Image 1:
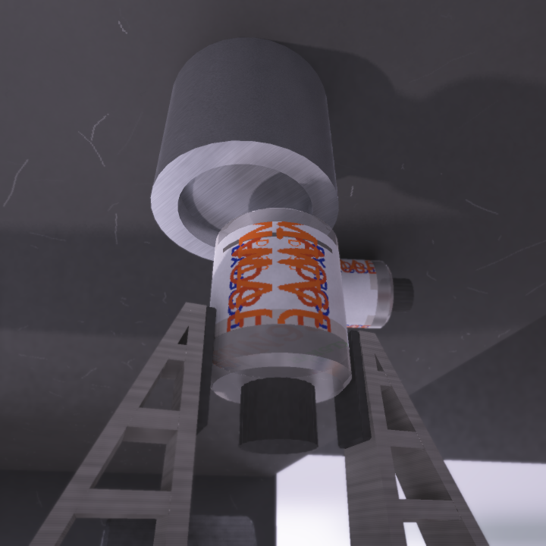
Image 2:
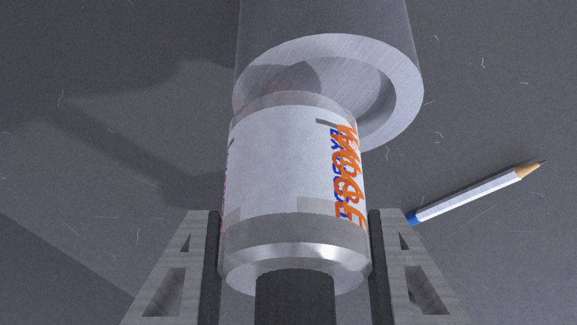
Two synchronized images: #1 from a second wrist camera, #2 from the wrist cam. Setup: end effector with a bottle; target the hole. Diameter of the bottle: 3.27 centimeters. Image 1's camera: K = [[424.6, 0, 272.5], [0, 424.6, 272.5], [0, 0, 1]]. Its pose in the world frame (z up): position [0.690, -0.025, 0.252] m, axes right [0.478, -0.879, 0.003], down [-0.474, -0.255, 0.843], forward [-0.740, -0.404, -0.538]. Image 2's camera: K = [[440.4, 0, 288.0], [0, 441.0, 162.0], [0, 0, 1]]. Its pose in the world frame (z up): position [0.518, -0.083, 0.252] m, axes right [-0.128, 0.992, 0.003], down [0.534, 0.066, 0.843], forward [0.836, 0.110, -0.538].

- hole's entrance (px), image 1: [245, 214]
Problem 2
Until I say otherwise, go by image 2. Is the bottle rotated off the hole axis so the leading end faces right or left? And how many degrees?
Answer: 0°
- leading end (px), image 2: [293, 127]
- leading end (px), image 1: [276, 242]
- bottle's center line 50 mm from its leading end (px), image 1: [278, 436]
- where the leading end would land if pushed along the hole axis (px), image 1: [276, 222]
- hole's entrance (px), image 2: [326, 107]
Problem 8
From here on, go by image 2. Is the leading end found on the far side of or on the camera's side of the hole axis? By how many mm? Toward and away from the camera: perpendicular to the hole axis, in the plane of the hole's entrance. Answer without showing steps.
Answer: camera's side, 0.8 mm
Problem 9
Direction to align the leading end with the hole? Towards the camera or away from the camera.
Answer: away
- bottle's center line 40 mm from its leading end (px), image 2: [294, 280]
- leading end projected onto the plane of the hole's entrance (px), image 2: [292, 106]
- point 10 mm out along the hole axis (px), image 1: [244, 244]
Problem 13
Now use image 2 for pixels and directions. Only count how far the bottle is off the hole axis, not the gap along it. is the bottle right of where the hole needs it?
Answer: no
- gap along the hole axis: 7.0 mm
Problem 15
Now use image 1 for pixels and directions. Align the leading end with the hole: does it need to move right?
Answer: no
